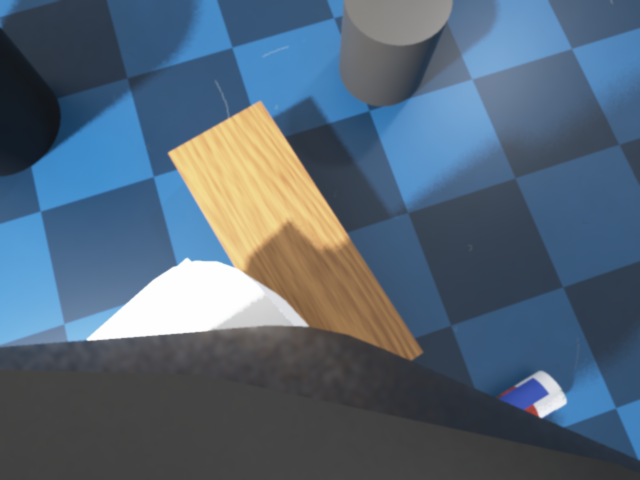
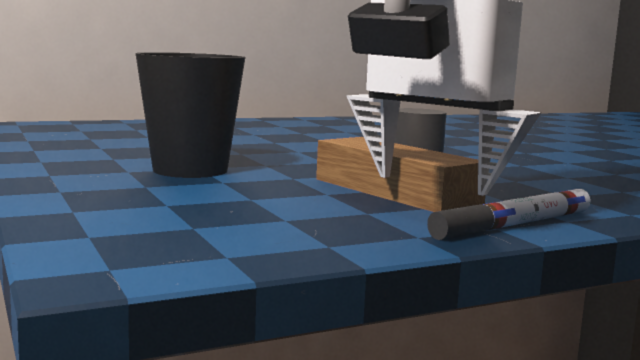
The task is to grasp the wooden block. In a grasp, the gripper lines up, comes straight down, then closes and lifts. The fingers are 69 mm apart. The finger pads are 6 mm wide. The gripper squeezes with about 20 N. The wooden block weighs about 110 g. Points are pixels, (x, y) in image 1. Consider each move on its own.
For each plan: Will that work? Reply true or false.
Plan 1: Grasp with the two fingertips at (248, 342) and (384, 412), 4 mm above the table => false
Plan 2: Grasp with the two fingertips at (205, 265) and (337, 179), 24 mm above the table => true
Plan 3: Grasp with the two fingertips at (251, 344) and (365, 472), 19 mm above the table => false
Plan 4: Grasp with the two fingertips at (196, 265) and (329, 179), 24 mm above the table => true
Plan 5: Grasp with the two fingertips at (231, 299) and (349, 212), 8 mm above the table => true
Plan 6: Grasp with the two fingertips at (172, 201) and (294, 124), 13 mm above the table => true
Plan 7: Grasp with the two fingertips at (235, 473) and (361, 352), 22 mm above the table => false
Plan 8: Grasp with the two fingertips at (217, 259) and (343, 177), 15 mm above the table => true
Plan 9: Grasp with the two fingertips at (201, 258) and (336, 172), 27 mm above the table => true
